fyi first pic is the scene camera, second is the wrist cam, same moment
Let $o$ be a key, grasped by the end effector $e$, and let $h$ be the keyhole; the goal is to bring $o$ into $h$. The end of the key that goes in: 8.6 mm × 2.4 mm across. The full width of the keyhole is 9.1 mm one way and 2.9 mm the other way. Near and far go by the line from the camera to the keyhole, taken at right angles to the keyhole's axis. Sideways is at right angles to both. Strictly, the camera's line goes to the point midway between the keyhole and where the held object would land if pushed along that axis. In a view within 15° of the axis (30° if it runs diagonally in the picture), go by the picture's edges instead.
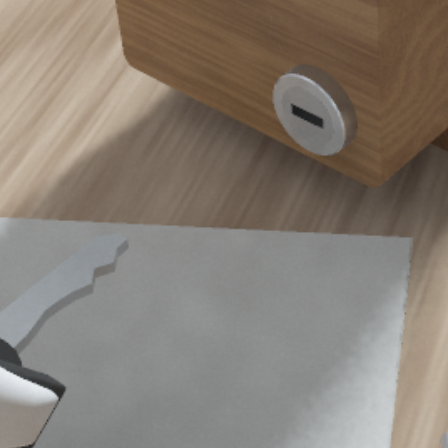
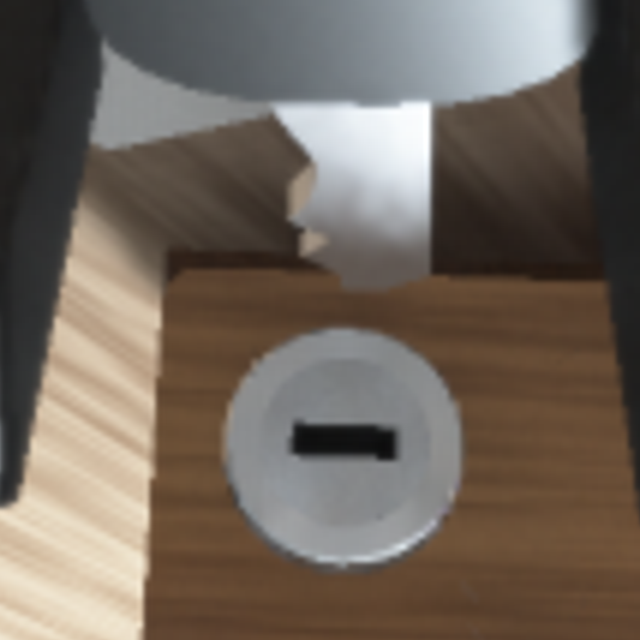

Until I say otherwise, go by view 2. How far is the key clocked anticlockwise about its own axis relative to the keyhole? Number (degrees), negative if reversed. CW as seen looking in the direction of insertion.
0
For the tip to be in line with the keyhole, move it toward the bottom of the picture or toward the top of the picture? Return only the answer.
Up
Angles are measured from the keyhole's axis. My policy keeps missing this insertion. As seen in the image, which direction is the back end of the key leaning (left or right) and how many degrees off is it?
Left, 3 degrees
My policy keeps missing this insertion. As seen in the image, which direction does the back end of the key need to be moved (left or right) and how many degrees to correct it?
Right, 3 degrees
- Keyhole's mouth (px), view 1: (307, 116)
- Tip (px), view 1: (123, 240)
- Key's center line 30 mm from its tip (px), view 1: (5, 336)
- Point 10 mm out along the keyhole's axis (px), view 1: (276, 139)
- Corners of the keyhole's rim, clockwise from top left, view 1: (291, 103), (323, 118), (323, 129), (291, 113)
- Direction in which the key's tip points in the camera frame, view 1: [0.55, -0.50, 0.67]
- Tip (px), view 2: (363, 272)
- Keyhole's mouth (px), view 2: (344, 441)
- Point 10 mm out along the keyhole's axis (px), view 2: (347, 408)
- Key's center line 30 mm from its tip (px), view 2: (350, 88)
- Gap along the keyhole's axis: 54.0 mm
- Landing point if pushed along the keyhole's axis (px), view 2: (343, 484)
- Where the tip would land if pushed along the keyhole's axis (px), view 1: (306, 102)
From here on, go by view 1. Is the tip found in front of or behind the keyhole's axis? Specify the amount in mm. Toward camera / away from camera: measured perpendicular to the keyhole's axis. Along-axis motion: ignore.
In front, 2.8 mm
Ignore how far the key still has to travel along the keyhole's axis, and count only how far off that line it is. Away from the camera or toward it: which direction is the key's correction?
Away from the camera.
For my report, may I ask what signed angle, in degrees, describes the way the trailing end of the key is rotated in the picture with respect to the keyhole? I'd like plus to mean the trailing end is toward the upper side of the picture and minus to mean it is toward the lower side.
-2°
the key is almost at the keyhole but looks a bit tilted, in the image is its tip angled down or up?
its tip is angled up.
